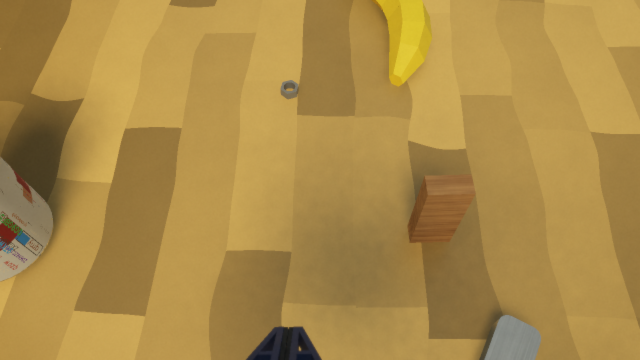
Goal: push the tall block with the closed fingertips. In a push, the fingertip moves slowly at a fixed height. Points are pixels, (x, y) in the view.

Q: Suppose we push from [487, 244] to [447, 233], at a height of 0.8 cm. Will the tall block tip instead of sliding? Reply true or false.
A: false
